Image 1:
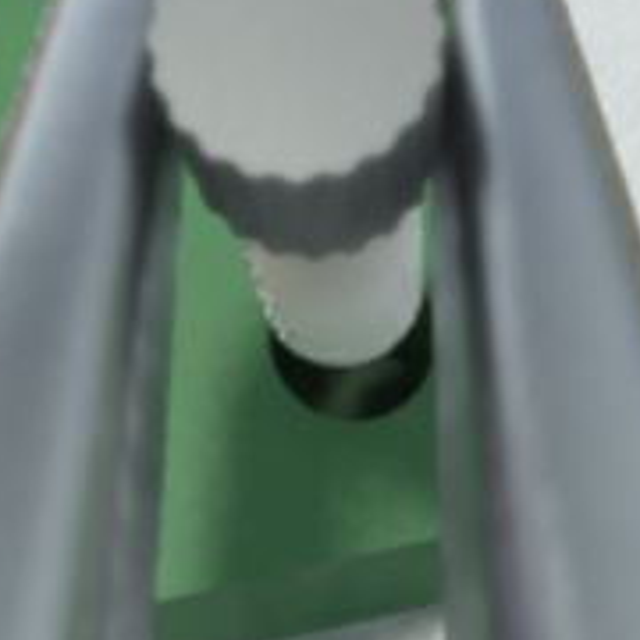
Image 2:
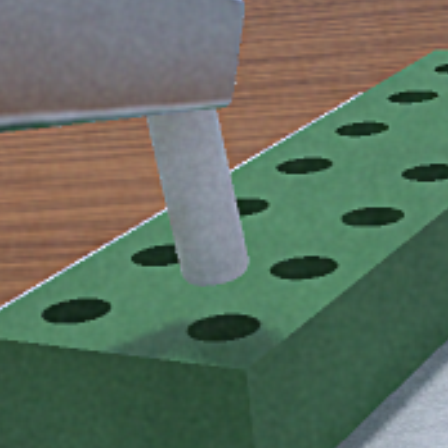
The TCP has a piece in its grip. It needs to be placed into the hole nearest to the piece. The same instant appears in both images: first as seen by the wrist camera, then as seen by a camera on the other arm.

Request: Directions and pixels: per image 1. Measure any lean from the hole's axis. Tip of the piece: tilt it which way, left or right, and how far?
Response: 3° to the left
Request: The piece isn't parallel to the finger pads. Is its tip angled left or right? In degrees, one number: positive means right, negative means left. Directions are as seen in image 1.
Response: 3
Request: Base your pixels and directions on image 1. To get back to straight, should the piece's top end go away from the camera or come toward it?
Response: Away
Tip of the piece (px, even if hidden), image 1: (341, 284)
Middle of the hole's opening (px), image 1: (352, 333)
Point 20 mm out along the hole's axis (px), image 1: (357, 228)
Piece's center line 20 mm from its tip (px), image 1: (326, 201)
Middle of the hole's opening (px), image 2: (223, 327)
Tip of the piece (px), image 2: (216, 273)
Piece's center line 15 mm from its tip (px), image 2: (195, 176)
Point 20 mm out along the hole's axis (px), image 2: (209, 196)
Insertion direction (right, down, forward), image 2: [0.11, 0.97, 0.24]
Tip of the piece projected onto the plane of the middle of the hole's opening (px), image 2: (222, 325)
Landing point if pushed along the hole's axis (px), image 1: (340, 323)
